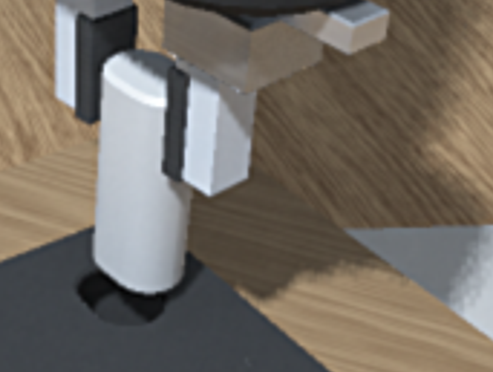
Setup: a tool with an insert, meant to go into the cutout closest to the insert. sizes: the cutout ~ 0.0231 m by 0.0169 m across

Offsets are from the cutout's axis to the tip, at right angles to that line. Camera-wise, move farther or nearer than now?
Nearer
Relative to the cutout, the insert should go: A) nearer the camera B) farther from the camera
A
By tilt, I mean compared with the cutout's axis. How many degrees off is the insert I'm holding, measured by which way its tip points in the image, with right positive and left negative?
-2°
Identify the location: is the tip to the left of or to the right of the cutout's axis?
Right
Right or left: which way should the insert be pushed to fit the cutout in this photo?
It should be pushed to the left.
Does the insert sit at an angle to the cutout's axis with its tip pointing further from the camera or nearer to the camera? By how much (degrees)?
Further, 2°
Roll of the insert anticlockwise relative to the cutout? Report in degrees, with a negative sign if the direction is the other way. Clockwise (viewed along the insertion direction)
6
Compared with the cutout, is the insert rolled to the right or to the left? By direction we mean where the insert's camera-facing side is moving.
Right
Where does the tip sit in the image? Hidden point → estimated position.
(137, 265)
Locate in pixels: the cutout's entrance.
(121, 292)
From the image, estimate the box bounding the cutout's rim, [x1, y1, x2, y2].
[77, 263, 164, 323]
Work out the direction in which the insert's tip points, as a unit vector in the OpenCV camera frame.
[-0.08, 0.80, 0.60]
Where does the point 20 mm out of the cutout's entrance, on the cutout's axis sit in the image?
(123, 223)
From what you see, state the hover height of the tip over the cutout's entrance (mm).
6 mm
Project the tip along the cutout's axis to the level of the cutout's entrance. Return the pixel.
(136, 285)
